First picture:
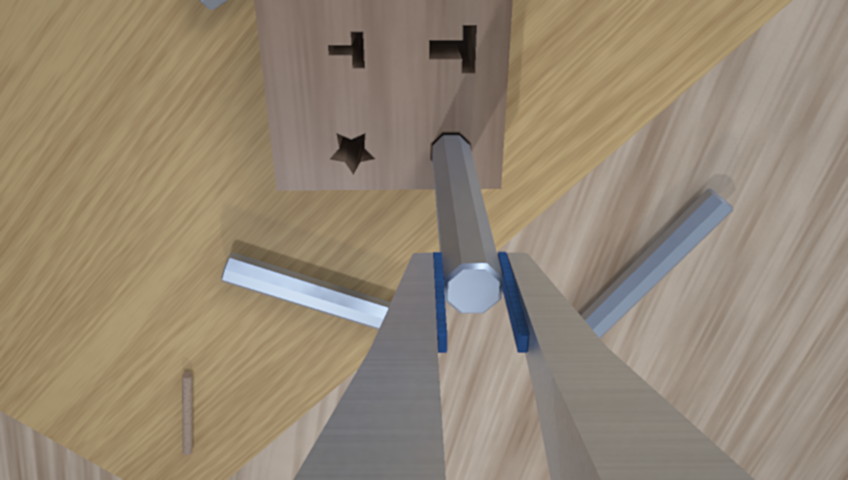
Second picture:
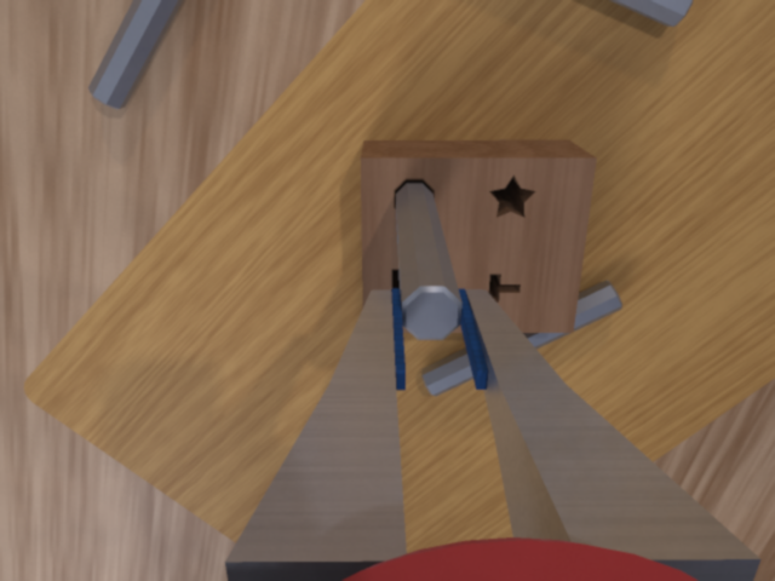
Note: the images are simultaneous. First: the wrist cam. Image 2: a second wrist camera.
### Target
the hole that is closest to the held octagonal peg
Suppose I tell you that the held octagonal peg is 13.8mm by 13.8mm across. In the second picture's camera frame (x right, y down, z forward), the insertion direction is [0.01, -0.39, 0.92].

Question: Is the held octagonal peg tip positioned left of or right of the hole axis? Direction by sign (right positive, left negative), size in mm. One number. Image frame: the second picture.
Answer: 0
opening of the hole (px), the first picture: [450, 151]
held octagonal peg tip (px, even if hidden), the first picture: [450, 152]
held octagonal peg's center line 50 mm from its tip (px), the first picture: [459, 207]
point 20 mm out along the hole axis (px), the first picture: [453, 170]
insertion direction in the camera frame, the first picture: [-0.02, -0.46, 0.89]
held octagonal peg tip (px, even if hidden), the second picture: [414, 200]
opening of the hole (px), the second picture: [413, 198]
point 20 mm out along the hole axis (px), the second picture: [416, 214]
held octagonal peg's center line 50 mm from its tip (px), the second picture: [421, 245]
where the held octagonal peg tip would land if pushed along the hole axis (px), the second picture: [413, 199]
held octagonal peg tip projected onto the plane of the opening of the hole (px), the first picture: [450, 150]
